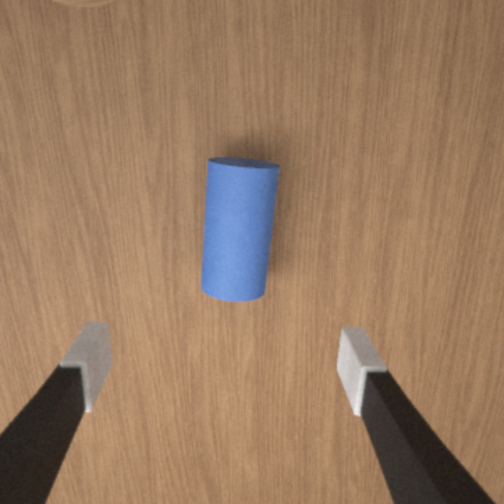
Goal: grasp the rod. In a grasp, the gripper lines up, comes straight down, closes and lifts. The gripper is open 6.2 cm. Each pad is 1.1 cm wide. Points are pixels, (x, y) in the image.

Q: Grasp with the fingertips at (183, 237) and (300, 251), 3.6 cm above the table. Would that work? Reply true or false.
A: false
